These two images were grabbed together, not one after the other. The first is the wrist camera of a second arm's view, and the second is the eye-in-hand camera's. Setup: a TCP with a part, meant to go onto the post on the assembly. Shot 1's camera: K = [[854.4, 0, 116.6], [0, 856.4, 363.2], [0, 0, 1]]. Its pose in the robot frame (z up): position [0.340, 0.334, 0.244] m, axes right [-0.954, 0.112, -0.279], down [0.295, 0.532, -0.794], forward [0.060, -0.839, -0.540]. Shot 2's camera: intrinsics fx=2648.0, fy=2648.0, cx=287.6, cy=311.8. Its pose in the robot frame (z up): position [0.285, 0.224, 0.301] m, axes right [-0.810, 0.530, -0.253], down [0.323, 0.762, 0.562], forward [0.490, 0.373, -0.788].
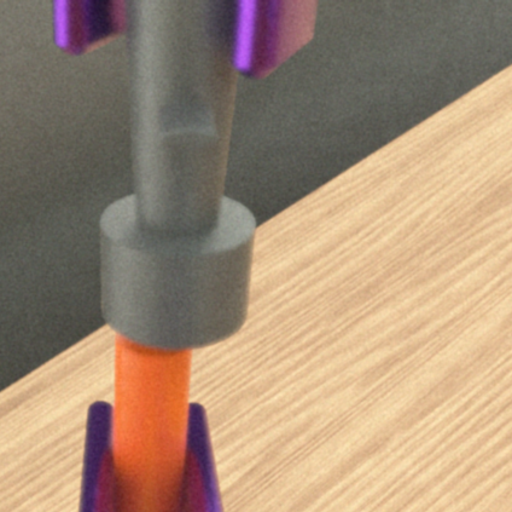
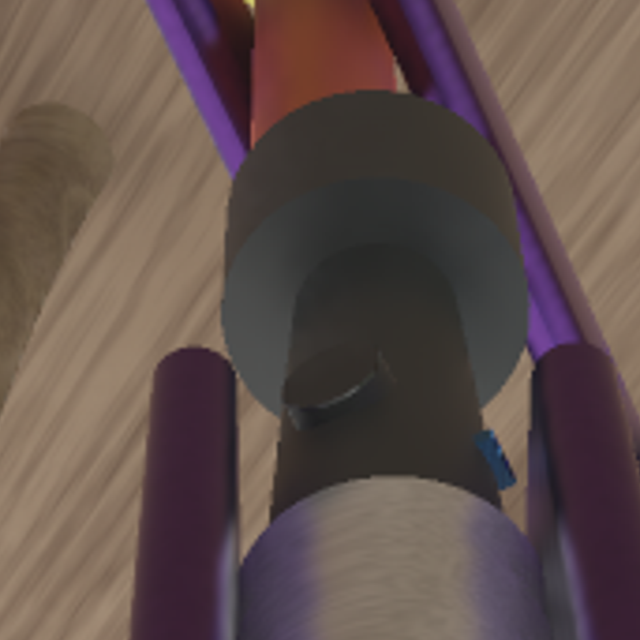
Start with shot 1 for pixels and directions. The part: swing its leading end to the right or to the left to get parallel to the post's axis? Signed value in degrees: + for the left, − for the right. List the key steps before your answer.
Leading end at (174, 311)
20 mm back along its center line: (182, 89)
If it were straight, that would be at (187, 87)
The difference has a component of 5.0 px to the left
At about 12.93 px/mm, that's 5.0 / 12.93 = 0.4 mm
Its tail end leans asin(0.4 / 20) = 1° that way, so its leading end points to the right
=> 1

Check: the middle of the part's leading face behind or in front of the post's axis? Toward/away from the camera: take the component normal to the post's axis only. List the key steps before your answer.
Shot 1: leading end at (174, 311), post at (154, 336)
Shot 2: leading end at (370, 219), post at (328, 190)
Let g be the gap along the axis, d the offset away from shot 1's camera, and s the offset to the right in shot 1
s ≈ 1.7 mm
In shot 1 it looks 2.3 mm out along the axis: 0.86 g + 0.52 d - 0.01 s = 2.3
In shot 2 it looks 1.3 mm out along the axis: 0.41 g - 0.86 d - 0.3 s = 1.3
Solving: g = 3.1 mm, d = -0.6 mm
=> In front

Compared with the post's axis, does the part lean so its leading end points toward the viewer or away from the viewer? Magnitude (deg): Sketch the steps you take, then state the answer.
If it were straight, the part would be seen about 61° from end-on
It's seen about 59° from end-on
Its tail end leans 61 - 59 = 2° toward the viewer, so its leading end points away from the viewer
=> Away, 2 deg

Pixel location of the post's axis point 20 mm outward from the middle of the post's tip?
(163, 123)

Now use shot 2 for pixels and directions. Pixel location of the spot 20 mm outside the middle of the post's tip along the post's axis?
(336, 399)

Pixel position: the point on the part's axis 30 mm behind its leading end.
(390, 606)

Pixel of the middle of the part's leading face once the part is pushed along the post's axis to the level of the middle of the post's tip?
(368, 190)

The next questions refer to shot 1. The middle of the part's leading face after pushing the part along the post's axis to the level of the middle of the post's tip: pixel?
(172, 340)
